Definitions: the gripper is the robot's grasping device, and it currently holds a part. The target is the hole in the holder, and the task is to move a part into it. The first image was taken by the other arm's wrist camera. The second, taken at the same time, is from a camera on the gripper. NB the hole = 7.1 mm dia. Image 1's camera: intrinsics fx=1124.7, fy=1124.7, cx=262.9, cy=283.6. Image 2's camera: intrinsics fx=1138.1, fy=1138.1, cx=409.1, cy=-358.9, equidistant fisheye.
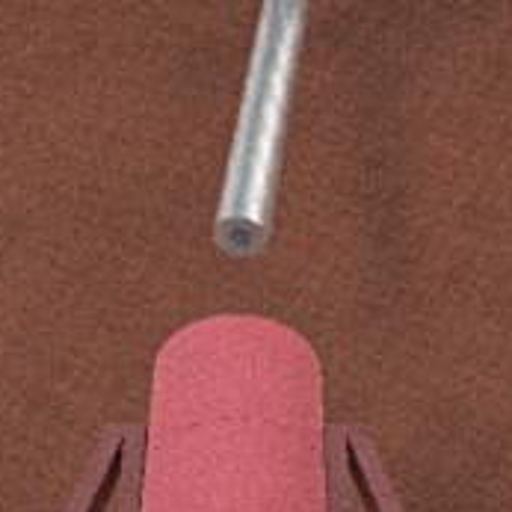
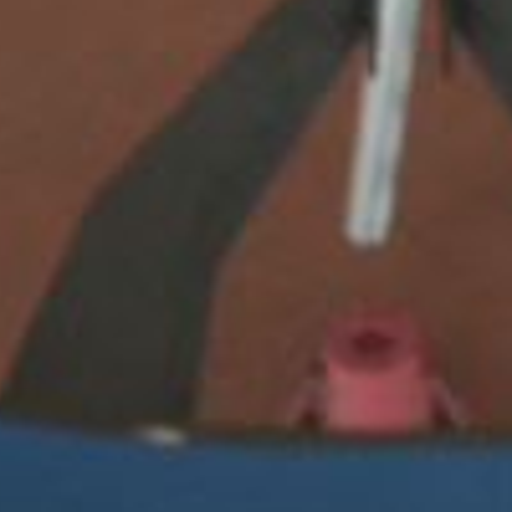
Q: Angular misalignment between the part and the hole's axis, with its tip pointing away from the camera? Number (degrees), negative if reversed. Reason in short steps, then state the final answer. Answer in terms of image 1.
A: Tip at (240, 237)
50 mm back along its center line: (284, 10)
If it were straight, that would be at (245, 31)
The difference has a component of 24.2 px towards the camera
At about 5.83 px/mm, that's 24.2 / 5.83 = 4.2 mm
Its tail end leans asin(4.2 / 50) = 5° that way, so its tip points away from the camera
Final answer: 5
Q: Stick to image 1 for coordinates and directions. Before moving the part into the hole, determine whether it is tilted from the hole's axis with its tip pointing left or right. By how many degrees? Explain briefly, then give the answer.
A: Tip at (240, 237)
50 mm back along its center line: (284, 10)
If it were straight, that would be at (245, 31)
The difference has a component of 38.5 px right
At about 6.49 px/mm, that's 38.5 / 6.49 = 5.9 mm
Its tail end leans asin(5.9 / 50) = 7° that way, so its tip points left
Final answer: 7 degrees left
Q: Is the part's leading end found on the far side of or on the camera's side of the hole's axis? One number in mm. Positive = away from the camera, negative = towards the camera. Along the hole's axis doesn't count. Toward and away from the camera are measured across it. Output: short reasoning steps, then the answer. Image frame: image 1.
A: Image 1: tip at (240, 237), hole at (237, 374)
Image 2: tip at (366, 229), hole at (371, 339)
Let g be the gap along the axis, d the offset away from image 1's camera, and s the offset to the right in image 1
s ≈ 0.0 mm
In image 1 it looks 16.7 mm out along the axis: 0.73 g - 0.69 d = 16.7
In image 2 it looks 19.8 mm out along the axis: 0.65 g + 0.76 d - 0.02 s = 19.8
Solving: g = 26.3 mm, d = 3.6 mm
Final answer: 3.6
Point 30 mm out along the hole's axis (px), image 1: (241, 195)
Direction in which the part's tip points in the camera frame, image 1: [-0.12, 0.72, -0.68]
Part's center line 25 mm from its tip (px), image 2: (379, 128)
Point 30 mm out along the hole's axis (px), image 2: (365, 228)
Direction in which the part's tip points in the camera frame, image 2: [-0.11, 0.94, 0.32]
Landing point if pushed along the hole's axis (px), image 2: (371, 325)
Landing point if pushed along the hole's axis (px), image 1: (236, 397)
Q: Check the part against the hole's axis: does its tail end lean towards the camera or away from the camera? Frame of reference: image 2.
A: Towards
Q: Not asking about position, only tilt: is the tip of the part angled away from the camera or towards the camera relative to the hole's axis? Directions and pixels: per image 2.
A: Away
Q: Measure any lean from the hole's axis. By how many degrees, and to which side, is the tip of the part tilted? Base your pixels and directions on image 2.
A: 7° to the left
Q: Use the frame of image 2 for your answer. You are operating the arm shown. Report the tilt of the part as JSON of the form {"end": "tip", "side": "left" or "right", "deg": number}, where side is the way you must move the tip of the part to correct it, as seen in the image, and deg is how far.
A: {"end": "tip", "side": "right", "deg": 7}
